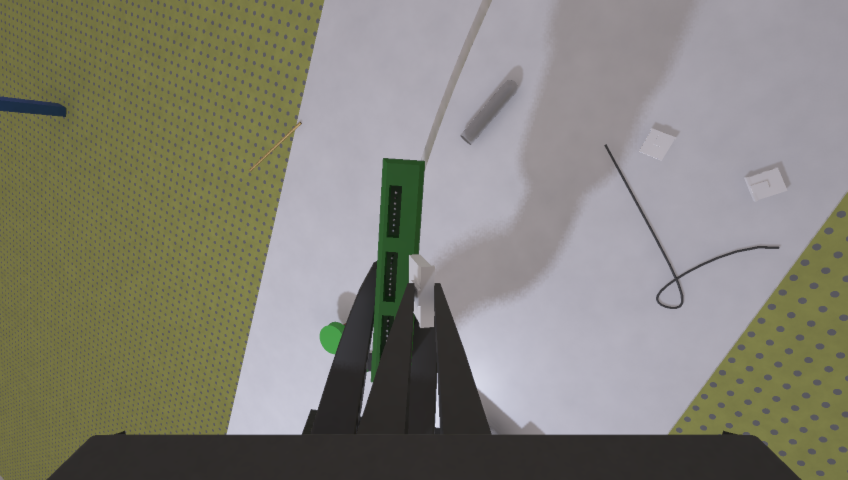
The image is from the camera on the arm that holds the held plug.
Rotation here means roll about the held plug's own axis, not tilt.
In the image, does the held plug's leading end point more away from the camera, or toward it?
Away
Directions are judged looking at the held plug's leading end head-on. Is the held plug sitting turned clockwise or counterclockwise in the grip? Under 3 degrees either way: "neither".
neither
